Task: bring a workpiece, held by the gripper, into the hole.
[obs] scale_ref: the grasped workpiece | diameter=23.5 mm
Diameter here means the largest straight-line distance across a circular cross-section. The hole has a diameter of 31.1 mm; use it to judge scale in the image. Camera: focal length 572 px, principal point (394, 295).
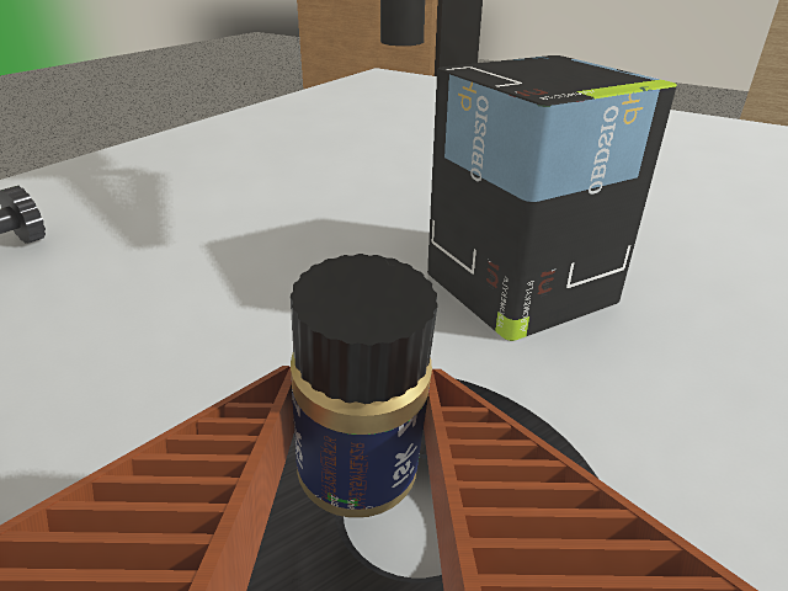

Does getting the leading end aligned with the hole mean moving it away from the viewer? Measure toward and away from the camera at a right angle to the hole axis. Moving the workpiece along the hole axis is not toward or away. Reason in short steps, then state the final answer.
Leading end at (357, 469), hole at (415, 504)
Gap along the axis ≈ 13.2 mm
Pushed straight in, it lands at (358, 511)
Its miss has a component of 6.6 px toward the viewer
Scale that way ≈ 4.01 px/mm
Offset = 6.6 / 4.01 = 1.6 mm
Answer: yes

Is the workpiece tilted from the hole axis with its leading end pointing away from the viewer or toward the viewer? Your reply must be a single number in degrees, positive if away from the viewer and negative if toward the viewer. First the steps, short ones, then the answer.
Leading end at (357, 469)
30 mm back along its center line: (361, 360)
If it were straight, that would be at (352, 349)
The difference has a component of 10.3 px toward the viewer
At about 3.72 px/mm, that's 10.3 / 3.72 = 2.8 mm
Its top leans asin(2.8 / 30) = 5° that way, so its leading end points away from the viewer
Answer: 5

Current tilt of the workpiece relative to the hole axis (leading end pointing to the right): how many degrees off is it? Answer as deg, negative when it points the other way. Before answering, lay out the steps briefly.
Leading end at (357, 469)
30 mm back along its center line: (361, 360)
If it were straight, that would be at (352, 349)
The difference has a component of 9.9 px to the right
At about 5.93 px/mm, that's 9.9 / 5.93 = 1.7 mm
Its top leans asin(1.7 / 30) = 3° that way, so its leading end points to the left
Answer: -3

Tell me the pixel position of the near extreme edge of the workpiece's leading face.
(354, 513)

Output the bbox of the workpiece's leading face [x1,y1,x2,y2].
[308, 430, 405, 513]

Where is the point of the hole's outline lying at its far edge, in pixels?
(413, 449)

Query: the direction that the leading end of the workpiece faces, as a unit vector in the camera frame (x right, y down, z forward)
[-0.07, 0.79, 0.61]

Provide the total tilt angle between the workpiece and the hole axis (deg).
6

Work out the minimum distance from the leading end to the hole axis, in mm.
12.2
